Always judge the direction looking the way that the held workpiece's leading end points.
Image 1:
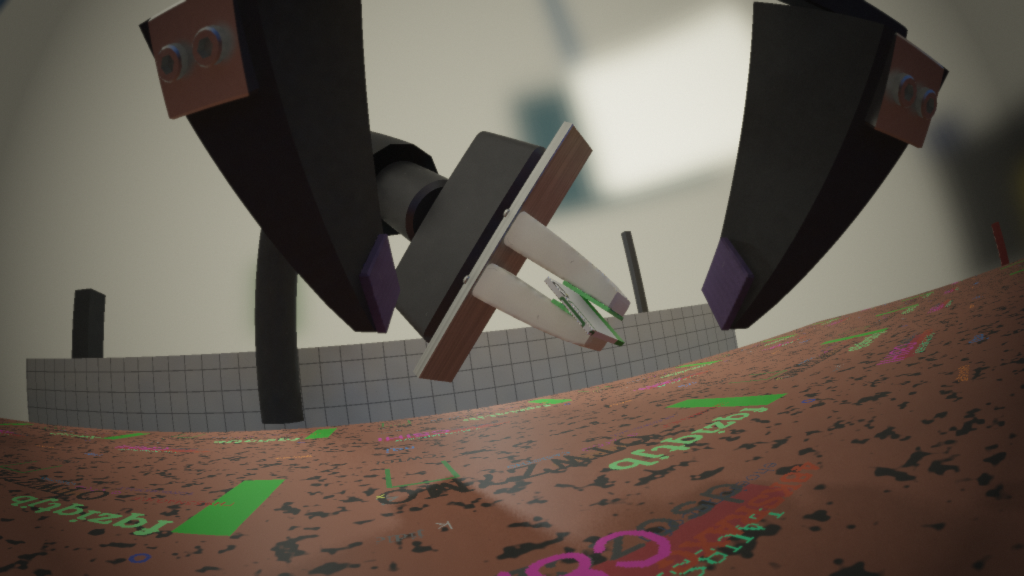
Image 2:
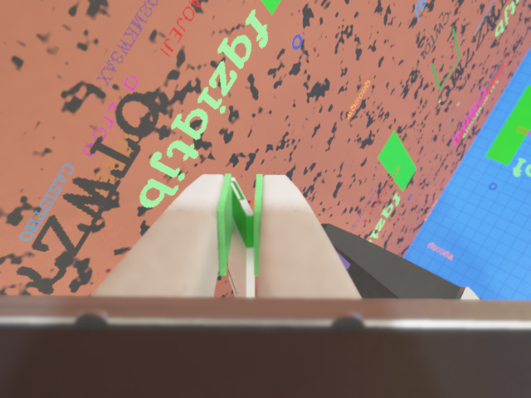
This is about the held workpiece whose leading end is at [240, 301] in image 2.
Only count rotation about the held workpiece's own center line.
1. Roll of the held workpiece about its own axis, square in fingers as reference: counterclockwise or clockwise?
counterclockwise

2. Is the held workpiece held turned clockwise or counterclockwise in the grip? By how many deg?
15° counterclockwise
